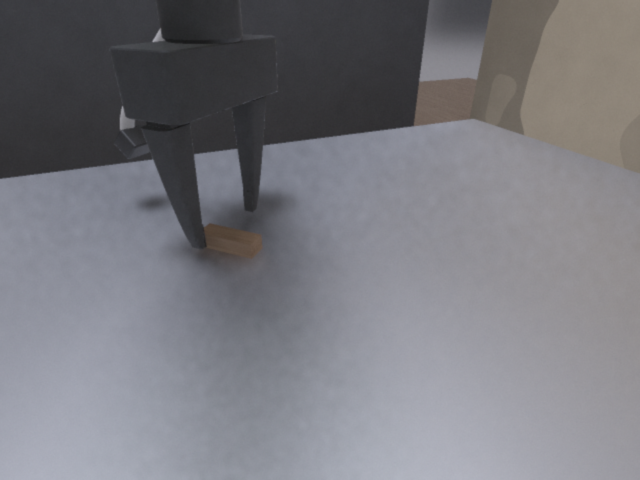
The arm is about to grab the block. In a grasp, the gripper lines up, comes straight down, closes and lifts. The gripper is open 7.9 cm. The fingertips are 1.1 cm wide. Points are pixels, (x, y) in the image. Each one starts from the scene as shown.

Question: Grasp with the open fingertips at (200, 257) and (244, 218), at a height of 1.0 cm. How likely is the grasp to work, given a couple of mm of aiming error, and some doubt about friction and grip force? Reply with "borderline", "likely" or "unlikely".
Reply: likely

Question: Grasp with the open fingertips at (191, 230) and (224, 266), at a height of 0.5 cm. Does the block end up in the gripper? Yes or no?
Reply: No

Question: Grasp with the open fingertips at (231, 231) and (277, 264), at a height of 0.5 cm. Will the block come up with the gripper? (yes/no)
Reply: no
